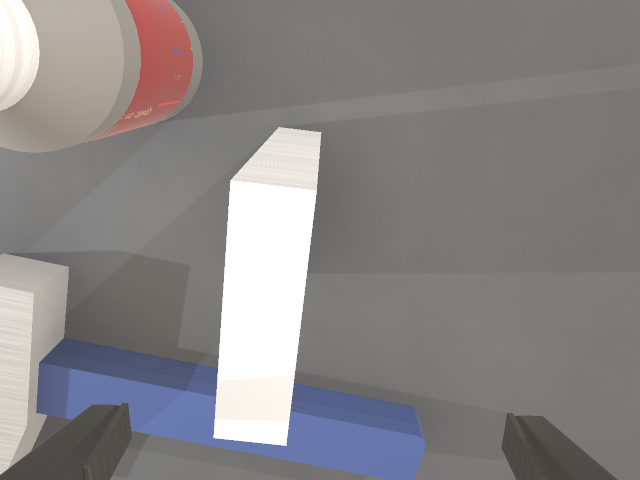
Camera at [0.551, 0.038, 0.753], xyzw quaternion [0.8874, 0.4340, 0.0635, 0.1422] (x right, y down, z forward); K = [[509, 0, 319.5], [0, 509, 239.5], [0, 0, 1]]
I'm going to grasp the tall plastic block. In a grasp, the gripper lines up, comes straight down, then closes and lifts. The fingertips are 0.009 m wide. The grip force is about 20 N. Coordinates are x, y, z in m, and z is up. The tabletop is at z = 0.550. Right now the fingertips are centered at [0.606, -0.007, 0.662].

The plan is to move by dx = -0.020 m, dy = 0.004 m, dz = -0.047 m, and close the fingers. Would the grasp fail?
No.

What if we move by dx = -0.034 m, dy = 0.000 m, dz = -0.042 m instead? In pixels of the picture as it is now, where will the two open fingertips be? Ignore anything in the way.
[99, 239] and [387, 246]

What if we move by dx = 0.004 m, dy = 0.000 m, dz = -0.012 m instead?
[160, 400] and [496, 408]
